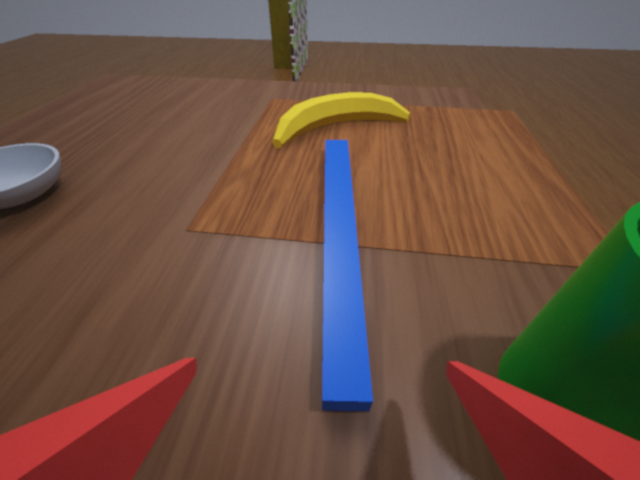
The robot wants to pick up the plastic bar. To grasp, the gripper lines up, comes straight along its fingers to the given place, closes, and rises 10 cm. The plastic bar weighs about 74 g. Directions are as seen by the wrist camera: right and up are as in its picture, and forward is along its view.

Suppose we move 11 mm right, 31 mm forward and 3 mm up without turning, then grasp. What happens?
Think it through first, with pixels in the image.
Open fingertips: (240, 334) and (443, 337)
Their height above the table: 20 mm
Way in: clear.
Between the pads: nothing. They close 5 mm to the side of it.
Answer: The fingers miss it, and close on air.

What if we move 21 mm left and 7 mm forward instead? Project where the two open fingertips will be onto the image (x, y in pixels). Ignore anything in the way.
(154, 358) and (392, 361)

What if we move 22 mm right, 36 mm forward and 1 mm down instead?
(263, 341) and (459, 343)

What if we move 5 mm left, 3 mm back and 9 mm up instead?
(180, 346) and (436, 349)

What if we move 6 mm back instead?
(190, 371) and (453, 374)

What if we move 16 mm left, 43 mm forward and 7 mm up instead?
(199, 322) and (387, 324)

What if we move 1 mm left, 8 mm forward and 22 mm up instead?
(200, 309) and (437, 312)
